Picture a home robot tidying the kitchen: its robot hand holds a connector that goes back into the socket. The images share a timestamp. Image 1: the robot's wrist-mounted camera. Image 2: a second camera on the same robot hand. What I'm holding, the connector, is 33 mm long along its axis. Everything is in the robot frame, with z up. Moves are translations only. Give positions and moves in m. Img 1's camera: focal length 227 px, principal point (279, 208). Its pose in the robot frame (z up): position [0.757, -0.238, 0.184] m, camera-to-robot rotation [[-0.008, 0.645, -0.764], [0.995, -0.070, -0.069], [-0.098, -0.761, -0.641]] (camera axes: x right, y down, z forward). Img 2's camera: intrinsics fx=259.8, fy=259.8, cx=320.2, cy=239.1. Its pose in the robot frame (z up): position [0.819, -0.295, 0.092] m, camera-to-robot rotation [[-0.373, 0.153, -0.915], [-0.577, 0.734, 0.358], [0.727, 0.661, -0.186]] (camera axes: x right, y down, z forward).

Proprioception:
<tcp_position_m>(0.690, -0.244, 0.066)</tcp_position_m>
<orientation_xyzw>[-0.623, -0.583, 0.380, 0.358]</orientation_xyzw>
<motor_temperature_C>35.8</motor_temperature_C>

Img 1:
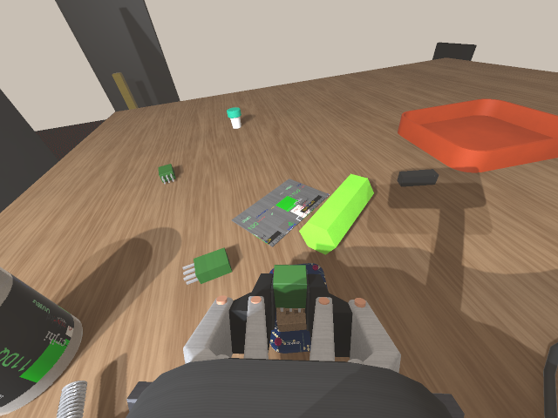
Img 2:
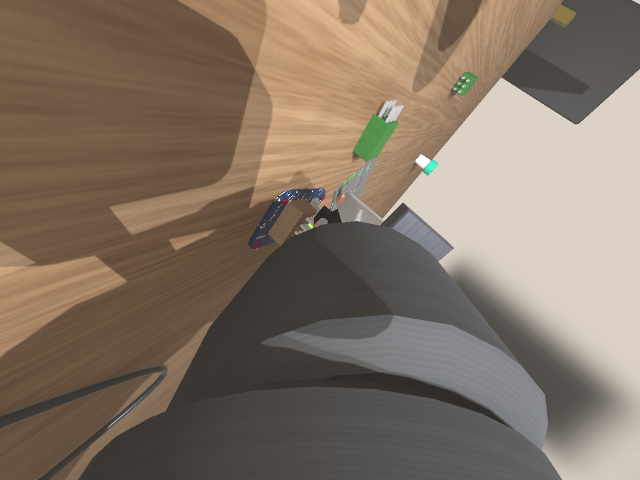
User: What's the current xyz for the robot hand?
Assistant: (0.690, -0.244, 0.066)
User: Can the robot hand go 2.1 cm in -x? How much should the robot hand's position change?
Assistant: (-0.021, 0.000, 0.000)
